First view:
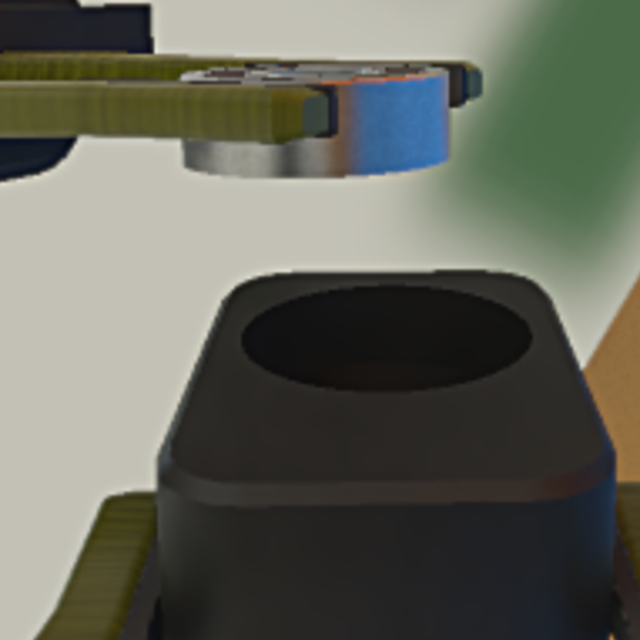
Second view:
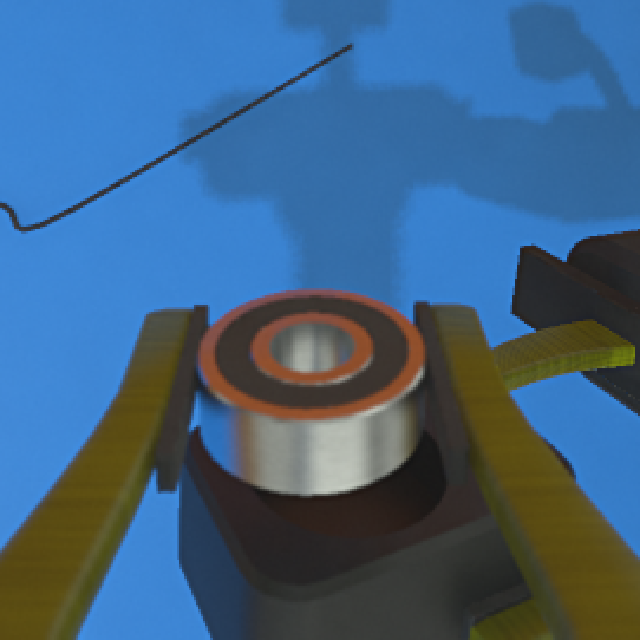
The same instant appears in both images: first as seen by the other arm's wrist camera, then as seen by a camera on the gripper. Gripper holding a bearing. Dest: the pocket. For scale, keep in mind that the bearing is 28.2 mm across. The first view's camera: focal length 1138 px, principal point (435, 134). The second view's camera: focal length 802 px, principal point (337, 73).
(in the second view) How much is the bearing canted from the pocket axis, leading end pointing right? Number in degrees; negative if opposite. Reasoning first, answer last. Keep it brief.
Leading end at (312, 409)
10 mm back along its center line: (312, 339)
If it were straight, that would be at (317, 337)
The difference has a component of 4.8 px left
At about 8.09 px/mm, that's 4.8 / 8.09 = 0.6 mm
Its tail end leans asin(0.6 / 10) = 3° that way, so its leading end points right
So: 3

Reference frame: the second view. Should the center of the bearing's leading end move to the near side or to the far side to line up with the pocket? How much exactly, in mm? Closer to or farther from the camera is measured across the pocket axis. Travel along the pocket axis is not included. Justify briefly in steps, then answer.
The second view: leading end at (312, 409), pocket at (347, 460)
The first view: leading end at (317, 158), pocket at (387, 332)
Let g be the gap along the axis, d the offset away from the second view's camera, and s the offset to the right in the second view
s ≈ -5.1 mm
In the second view it looks 5.4 mm out along the axis: 0.8 g + 0.6 d + 0.02 s = 5.4
In the first view it looks 18.2 mm out along the axis: 0.93 g - 0.18 d - 0.31 s = 18.2
Solving: g = 15.6 mm, d = -11.7 mm
So: far side, 11.7 mm

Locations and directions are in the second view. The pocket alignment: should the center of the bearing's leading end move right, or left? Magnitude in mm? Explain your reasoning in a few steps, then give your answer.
Leading end at (312, 409), pocket at (347, 460)
Gap along the axis ≈ 15.6 mm
Pushed straight in, it lands at (305, 516)
Its miss has a component of 37.1 px left
Scale that way ≈ 7.29 px/mm
Offset = 37.1 / 7.29 = 5.1 mm
So: right, 5.1 mm

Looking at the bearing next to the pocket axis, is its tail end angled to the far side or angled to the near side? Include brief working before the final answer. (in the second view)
If it were straight, the bearing would be seen about 56° from end-on
It's seen about 53° from end-on
Its tail end leans 56 - 53 = 3° to the near side, so its leading end points to the far side
So: near side
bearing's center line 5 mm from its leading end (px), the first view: (316, 111)
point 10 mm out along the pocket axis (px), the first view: (386, 235)
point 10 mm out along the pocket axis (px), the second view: (351, 398)
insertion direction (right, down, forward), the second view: [-0.06, 0.98, 0.20]
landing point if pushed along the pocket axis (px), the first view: (320, 298)

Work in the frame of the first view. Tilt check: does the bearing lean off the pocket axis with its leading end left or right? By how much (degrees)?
right, 1°

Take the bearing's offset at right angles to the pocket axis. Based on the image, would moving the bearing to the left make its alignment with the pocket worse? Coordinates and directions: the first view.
Yes

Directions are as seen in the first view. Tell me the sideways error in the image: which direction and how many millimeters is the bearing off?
Left, 7.0 mm
